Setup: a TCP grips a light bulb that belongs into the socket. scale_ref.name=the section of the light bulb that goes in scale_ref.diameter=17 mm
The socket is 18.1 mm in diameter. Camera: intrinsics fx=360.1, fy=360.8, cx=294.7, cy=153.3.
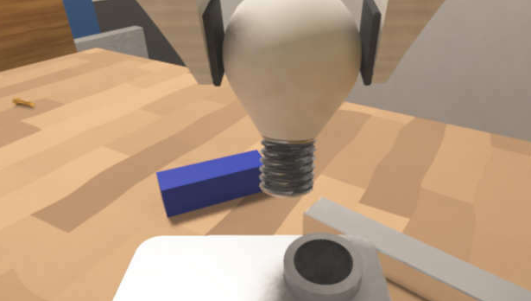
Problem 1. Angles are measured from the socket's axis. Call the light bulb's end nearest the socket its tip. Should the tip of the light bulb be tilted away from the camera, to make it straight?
Yes
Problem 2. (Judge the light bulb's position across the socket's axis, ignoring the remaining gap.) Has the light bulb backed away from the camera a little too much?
Yes
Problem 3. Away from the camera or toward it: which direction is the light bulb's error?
Away from the camera.
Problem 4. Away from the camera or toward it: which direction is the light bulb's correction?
Toward the camera.
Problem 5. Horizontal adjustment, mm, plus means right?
12.1 mm
